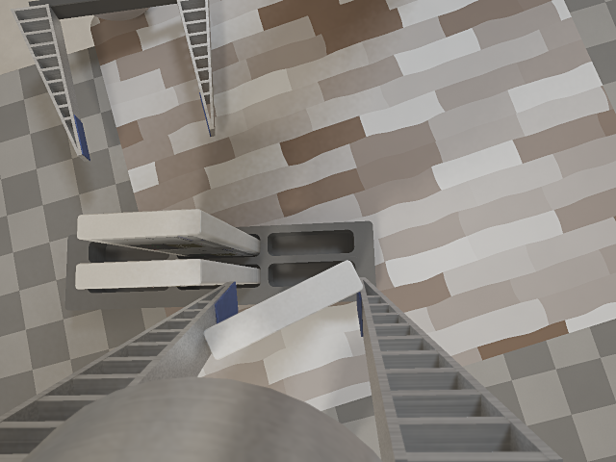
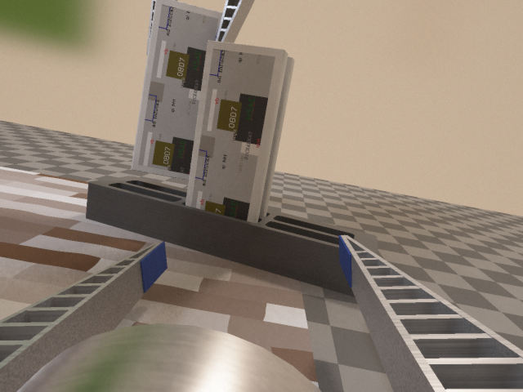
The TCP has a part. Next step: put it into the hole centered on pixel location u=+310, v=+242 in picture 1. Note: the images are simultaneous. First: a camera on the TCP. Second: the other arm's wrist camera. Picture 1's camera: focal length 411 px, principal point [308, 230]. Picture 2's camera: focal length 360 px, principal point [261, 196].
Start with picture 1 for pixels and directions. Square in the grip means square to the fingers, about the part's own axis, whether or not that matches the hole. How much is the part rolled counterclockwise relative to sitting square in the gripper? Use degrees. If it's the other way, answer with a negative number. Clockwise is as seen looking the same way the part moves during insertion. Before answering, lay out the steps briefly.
Across its leading end, its midline runs from [312, 280] to [319, 295]
Square in the fingers, that would run from [315, 280] to [316, 296]
So it's rolled about 24° counterclockwise
Answer: +24
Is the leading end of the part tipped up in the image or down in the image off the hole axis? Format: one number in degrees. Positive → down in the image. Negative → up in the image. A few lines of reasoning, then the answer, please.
Leading end at [315, 288]
50 mm back along its center line: [308, 293]
If it were straight, that would be at [310, 289]
The difference has a component of 3.6 px down in the image
At about 1.94 px/mm, that's 3.6 / 1.94 = 1.9 mm
Its rear end leans asin(1.9 / 50) = 2° that way, so its leading end points up in the image
Answer: -2
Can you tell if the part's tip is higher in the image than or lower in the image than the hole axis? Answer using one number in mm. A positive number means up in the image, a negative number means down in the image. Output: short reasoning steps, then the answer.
Leading end at [315, 288], hole at [310, 242]
Gap along the axis ≈ 9.7 mm
Pushed straight in, it lands at [316, 288]
Its miss has a component of 45.3 px down in the image
Scale that way ≈ 1.5 px/mm
Offset = 45.3 / 1.5 = 30.2 mm
Answer: -30.2
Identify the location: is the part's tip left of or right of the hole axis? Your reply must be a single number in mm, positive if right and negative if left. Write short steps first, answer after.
Leading end at [315, 288], hole at [310, 242]
Gap along the axis ≈ 9.7 mm
Pushed straight in, it lands at [316, 288]
Its miss has a component of 6.2 px right
Scale that way ≈ 1.49 px/mm
Offset = 6.2 / 1.49 = 4.2 mm
Answer: +4.2
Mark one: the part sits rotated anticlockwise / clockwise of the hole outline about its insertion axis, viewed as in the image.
anticlockwise
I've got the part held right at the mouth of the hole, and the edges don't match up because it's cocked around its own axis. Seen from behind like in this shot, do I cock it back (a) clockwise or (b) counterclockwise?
a
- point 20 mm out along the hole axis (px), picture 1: [308, 239]
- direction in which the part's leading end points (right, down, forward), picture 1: [0.10, 0.08, 0.99]
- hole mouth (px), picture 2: [145, 191]
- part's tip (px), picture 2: [164, 175]
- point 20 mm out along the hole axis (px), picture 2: [147, 166]
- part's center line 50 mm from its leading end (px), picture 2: [174, 115]
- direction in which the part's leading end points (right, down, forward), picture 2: [-0.20, 0.96, 0.17]
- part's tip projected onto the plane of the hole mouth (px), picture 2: [163, 186]
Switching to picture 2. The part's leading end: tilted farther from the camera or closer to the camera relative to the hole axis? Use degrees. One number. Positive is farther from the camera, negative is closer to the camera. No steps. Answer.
-1
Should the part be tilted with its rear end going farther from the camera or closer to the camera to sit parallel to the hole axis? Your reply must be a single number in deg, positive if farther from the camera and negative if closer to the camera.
-1
